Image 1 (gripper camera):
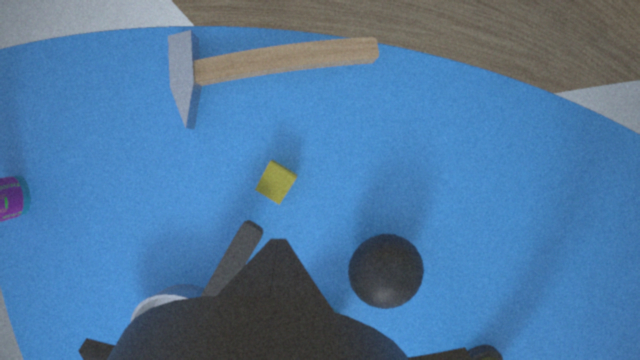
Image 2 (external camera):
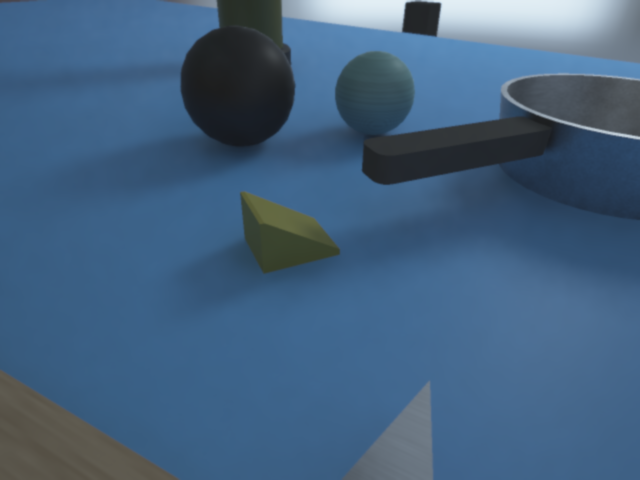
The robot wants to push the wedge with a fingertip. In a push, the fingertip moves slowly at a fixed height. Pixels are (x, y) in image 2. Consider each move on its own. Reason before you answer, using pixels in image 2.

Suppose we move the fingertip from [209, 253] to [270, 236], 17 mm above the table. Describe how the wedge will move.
Center of mass: [280, 232]
Looking along the push, its line passes 13 mm right of the center of mass.
Pushing on the right turns it counterclockwise.
Answer: It slides, and turns counterclockwise by about 25° (seen from above).

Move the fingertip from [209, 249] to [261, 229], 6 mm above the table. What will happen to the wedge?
Center of mass: [280, 232]
Looking along the push, its line passes 12 mm left of the center of mass.
Pushing on the left turns it clockwise.
Answer: It slides, and turns clockwise by about 35° (seen from above).
